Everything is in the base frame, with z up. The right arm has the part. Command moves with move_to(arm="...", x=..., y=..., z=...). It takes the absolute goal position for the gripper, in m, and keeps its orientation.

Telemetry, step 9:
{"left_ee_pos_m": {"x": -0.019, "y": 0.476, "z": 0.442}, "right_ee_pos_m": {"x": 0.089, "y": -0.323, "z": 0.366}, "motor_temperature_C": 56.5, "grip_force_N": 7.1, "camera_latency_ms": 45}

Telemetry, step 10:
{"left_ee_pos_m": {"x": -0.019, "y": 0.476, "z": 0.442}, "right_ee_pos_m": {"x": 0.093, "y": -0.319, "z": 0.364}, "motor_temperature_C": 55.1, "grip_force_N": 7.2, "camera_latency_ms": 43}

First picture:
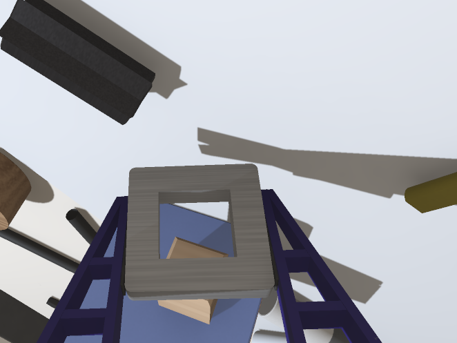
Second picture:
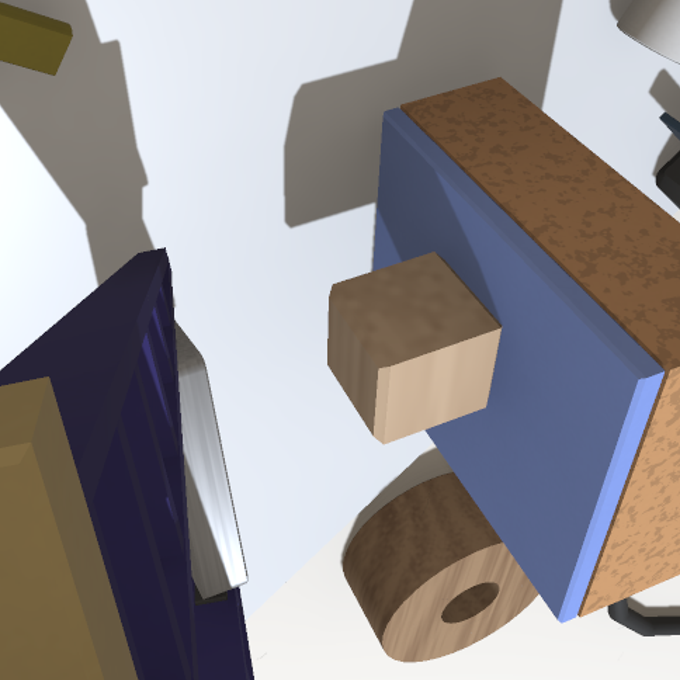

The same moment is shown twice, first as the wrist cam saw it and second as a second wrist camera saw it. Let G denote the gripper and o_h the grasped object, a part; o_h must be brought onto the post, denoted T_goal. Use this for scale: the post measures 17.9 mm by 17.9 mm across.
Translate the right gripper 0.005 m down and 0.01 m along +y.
move_to(arm="right", x=0.093, y=-0.309, z=0.359)

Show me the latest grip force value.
7.2 N

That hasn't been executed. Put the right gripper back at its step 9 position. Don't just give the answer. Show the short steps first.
Now at {"x": 0.093, "y": -0.319, "z": 0.364}
Move by {"x": -0.004, "y": -0.004, "z": 0.002}
x: 0.093 - 0.004 = 0.089
y: -0.319 - 0.004 = -0.323
z: 0.364 + 0.002 = 0.366
Answer: move_to(arm="right", x=0.089, y=-0.323, z=0.366)
